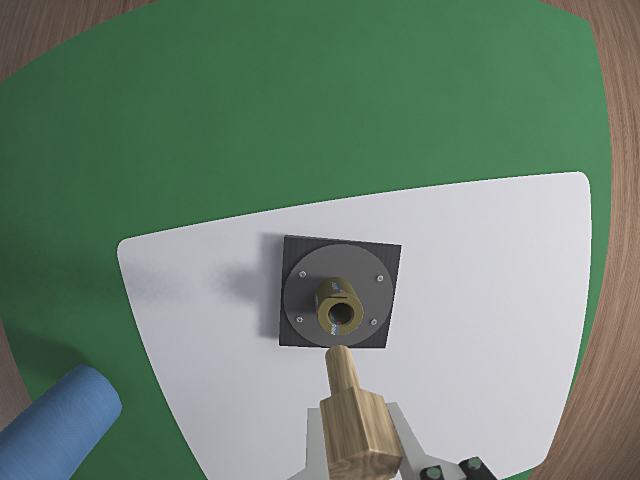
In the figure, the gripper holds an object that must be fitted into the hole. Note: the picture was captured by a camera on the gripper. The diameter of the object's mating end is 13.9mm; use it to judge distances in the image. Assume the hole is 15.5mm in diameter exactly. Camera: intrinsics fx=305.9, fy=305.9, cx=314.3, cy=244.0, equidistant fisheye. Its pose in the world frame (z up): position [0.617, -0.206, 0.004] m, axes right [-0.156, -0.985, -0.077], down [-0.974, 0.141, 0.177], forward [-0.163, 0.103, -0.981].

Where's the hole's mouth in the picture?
(340, 314)
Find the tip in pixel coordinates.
(338, 355)
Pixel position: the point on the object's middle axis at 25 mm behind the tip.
(345, 387)
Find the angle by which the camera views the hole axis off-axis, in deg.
25
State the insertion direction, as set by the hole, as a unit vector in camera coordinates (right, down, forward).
[-0.05, -0.19, 0.98]
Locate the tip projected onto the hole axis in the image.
(349, 342)
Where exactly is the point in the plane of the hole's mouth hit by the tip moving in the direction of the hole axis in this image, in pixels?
(331, 325)
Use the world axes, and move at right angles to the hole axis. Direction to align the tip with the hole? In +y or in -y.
-y
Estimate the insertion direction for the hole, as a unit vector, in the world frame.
[0.03, 0.13, -0.99]
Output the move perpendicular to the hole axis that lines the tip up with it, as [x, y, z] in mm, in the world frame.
[6.5, -6.9, -0.7]
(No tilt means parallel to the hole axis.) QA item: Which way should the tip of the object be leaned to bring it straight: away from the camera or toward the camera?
The tip should be leaned 5° away from the camera.
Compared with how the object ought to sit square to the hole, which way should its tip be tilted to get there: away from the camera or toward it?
Away from the camera
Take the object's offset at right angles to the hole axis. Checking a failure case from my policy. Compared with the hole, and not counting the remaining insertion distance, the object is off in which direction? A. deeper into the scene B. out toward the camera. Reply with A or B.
A
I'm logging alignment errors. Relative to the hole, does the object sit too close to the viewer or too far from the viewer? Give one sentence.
It sits too far from the viewer.
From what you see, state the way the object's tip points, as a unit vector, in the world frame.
[0.13, 0.12, -0.98]
